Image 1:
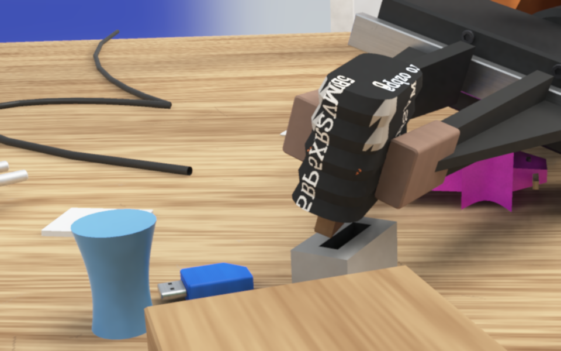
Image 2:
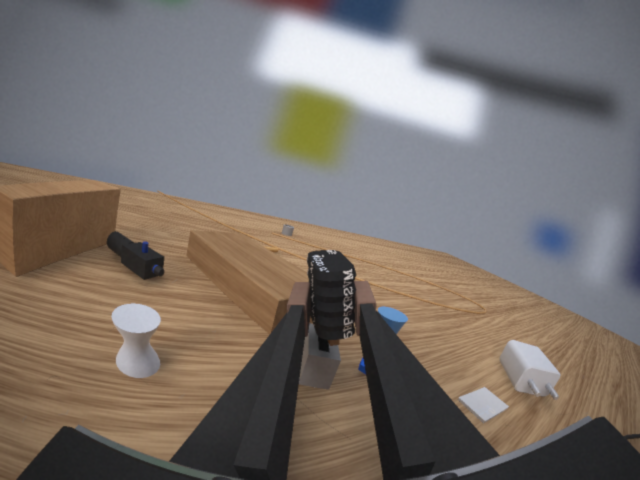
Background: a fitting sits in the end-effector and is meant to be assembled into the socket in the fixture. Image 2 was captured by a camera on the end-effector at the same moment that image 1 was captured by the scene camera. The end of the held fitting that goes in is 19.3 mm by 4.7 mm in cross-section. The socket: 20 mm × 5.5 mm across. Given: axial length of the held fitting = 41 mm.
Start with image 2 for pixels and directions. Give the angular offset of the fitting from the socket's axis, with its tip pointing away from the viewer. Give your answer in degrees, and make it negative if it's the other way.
+3.8
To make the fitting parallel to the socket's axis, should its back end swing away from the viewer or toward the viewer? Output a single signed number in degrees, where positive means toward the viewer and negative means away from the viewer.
-3.8
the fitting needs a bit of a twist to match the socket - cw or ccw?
cw
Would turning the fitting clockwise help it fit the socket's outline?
Yes.
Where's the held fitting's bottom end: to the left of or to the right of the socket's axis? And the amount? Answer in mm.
2.8 mm right
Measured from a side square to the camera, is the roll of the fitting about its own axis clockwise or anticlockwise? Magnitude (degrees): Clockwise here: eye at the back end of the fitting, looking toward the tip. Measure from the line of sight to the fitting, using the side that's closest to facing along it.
11.2 degrees anticlockwise
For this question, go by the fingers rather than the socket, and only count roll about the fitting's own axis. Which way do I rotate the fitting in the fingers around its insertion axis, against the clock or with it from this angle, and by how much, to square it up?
With the clock, 11.6°
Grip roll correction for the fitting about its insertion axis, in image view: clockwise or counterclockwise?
clockwise
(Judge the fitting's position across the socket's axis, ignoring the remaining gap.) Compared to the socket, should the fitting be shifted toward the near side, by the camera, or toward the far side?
Toward the near side, 0.9 mm.
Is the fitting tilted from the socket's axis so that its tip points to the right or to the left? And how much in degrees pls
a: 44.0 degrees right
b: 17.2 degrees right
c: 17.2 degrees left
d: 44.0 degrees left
b
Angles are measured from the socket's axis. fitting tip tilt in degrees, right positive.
17.2
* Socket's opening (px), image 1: (345, 235)
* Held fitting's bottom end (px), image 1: (335, 221)
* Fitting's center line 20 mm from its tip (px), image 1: (354, 153)
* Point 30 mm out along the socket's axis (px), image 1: (343, 122)
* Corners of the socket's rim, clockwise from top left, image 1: (318, 246), (353, 222), (371, 224), (337, 249)
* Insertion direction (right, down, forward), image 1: [0.04, 0.96, 0.28]
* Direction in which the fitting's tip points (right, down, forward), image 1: [-0.22, 0.88, 0.42]
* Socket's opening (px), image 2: (323, 340)
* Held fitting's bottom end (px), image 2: (330, 336)
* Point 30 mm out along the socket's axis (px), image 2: (340, 289)
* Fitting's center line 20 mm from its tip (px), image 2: (329, 301)
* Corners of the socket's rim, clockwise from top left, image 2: (317, 329), (327, 331), (329, 352), (318, 350)
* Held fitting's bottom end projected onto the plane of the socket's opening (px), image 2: (328, 341)
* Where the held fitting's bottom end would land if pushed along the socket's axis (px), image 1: (335, 233)
